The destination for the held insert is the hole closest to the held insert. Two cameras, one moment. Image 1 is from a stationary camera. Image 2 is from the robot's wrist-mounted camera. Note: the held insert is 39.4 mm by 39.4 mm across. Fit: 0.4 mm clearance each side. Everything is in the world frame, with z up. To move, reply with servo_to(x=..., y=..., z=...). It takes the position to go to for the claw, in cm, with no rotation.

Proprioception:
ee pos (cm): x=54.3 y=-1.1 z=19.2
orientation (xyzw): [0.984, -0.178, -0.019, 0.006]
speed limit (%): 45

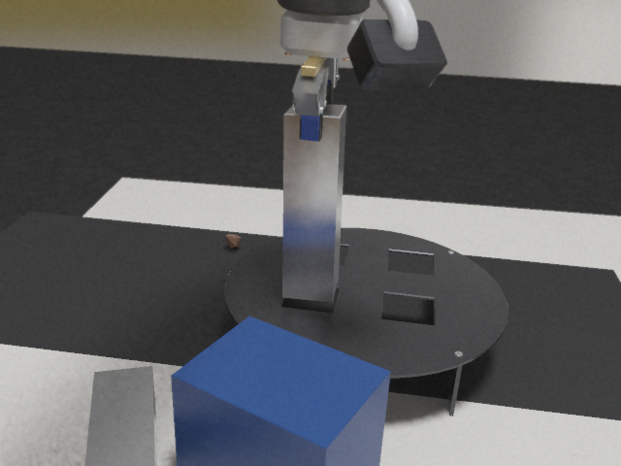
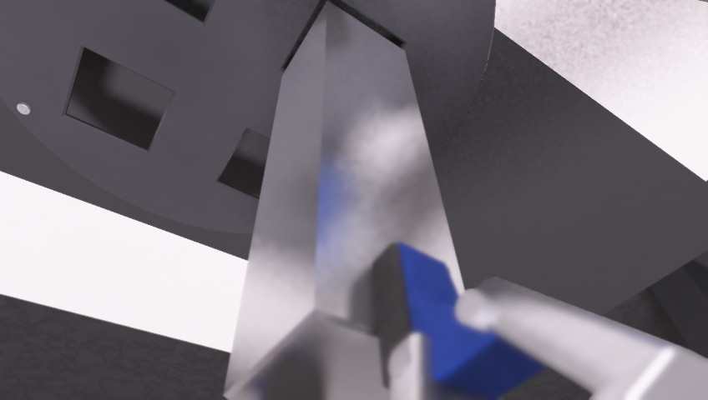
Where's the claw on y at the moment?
-1.1 cm
